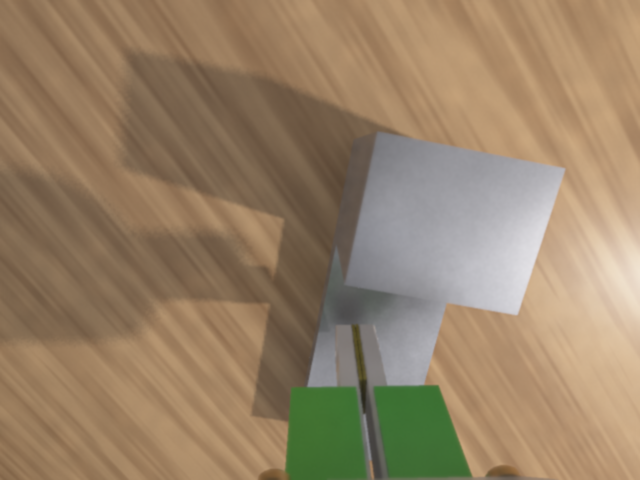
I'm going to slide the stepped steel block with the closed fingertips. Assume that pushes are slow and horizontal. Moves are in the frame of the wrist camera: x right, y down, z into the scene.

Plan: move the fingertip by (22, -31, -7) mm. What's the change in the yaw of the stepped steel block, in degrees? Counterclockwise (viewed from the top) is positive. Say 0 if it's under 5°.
0

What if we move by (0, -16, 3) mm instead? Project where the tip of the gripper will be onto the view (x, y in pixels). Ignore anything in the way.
(353, 283)

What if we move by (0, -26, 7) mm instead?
(352, 250)
